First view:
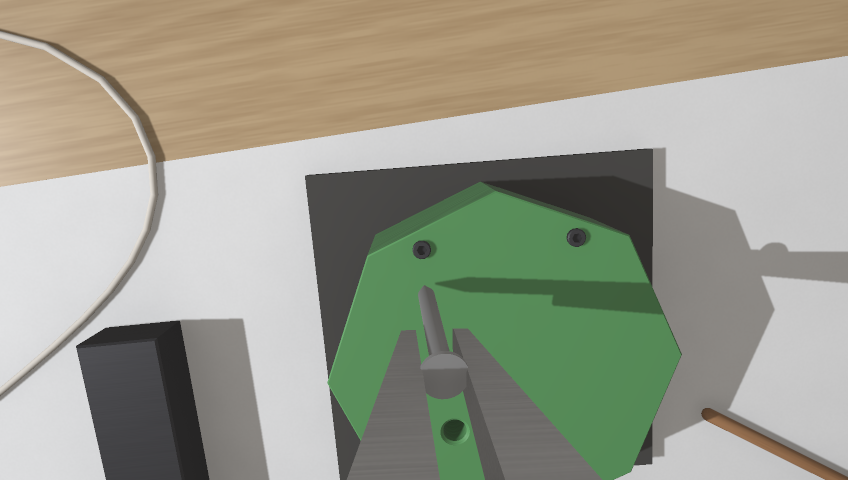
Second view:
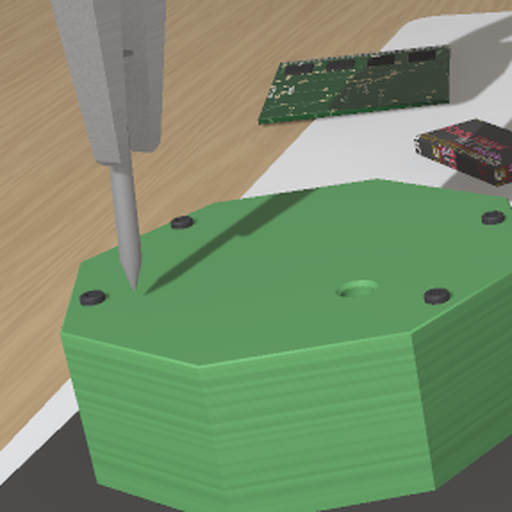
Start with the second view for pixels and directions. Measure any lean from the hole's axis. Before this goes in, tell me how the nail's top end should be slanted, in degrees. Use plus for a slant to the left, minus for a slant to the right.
+6°
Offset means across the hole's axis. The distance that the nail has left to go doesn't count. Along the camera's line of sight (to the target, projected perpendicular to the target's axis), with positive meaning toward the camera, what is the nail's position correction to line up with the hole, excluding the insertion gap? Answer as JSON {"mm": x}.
{"mm": 13.6}
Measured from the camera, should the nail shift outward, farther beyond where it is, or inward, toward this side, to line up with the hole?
Inward
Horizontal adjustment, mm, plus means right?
37.3 mm
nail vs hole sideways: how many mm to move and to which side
37.3 mm, right
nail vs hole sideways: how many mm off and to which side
37.3 mm, left
